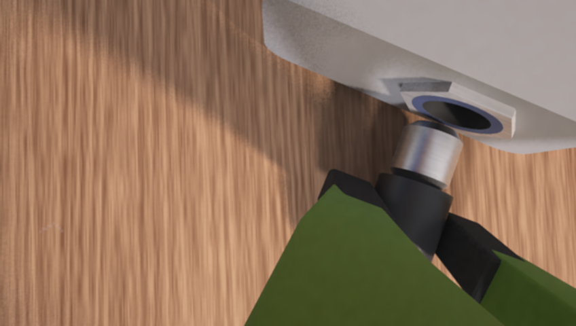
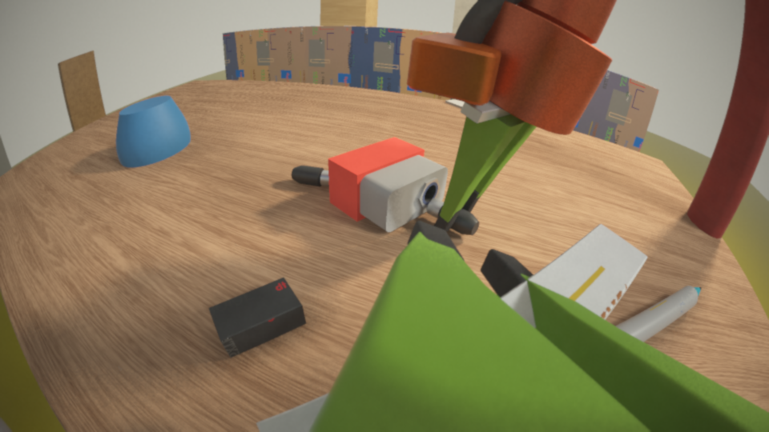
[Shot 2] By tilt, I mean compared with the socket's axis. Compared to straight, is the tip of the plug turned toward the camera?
Yes
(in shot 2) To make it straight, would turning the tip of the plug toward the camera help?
No
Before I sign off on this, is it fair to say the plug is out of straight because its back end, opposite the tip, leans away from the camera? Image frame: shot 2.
Yes
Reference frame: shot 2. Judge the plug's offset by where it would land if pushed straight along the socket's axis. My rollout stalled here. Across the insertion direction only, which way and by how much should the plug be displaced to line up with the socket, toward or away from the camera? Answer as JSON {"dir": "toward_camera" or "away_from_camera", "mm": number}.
{"dir": "toward_camera", "mm": 5.7}
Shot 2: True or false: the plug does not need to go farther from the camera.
True
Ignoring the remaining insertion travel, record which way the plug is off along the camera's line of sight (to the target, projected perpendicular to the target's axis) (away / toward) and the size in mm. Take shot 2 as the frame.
Away, 5.7 mm
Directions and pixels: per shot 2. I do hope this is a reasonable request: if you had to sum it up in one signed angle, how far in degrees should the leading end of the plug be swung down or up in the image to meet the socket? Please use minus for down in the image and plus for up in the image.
+2°
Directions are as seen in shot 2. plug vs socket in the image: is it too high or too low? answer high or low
low
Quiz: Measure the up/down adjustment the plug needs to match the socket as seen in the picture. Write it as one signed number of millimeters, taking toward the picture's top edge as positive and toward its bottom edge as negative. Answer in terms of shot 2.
+7.8 mm
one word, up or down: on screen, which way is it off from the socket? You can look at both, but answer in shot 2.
down
